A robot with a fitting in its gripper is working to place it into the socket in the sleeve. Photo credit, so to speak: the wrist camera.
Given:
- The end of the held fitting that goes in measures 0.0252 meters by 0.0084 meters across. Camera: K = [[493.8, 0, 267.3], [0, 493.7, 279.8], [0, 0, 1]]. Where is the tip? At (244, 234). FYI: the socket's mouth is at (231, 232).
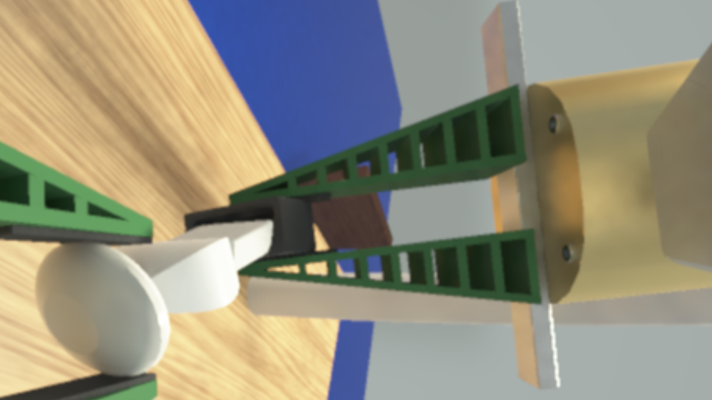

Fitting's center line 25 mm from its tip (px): (182, 266)
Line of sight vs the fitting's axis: 41 degrees
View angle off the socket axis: 32 degrees
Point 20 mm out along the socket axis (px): (189, 232)
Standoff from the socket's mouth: 3.3 mm
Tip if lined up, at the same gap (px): (225, 232)
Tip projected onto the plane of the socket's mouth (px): (250, 234)
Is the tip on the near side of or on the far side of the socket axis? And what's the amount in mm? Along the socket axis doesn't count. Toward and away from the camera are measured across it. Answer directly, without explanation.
6.1 mm to the near side
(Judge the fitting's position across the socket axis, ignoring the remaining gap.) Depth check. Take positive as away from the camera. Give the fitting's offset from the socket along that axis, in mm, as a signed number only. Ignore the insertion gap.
-6.1
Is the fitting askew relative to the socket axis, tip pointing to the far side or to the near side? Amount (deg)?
7 degrees to the near side
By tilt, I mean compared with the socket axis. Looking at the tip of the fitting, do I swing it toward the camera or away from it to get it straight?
Away
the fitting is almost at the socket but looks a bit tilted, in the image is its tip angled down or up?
its tip is angled up.
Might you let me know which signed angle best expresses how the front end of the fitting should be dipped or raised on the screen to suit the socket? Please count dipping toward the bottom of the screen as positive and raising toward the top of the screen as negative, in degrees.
+18°
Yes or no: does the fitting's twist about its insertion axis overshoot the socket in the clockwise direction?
Yes
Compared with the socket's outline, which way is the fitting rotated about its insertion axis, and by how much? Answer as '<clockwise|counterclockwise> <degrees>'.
clockwise 4
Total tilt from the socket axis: 19 degrees
